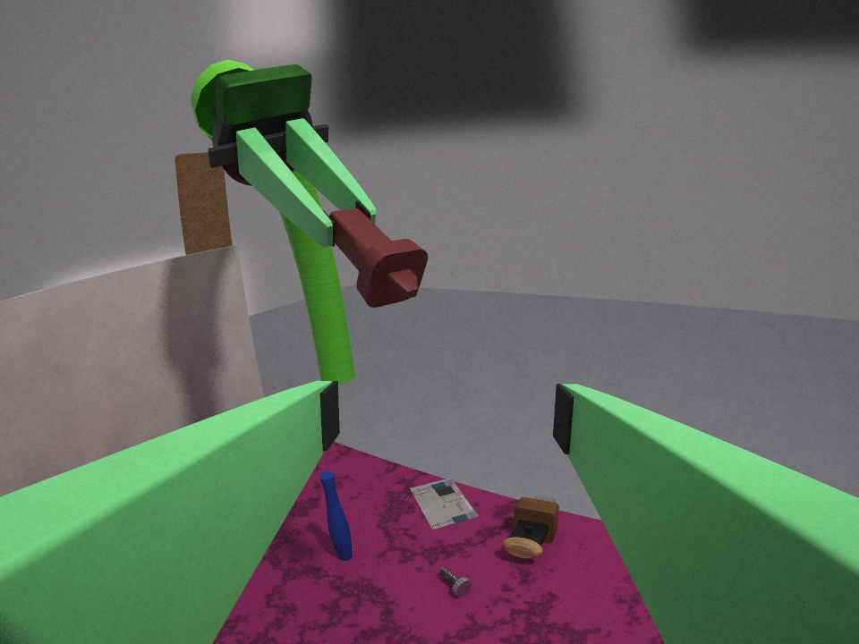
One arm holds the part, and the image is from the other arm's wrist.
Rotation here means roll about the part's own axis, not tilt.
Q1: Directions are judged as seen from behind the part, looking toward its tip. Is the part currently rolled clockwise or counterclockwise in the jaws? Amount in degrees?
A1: Counterclockwise, 9°
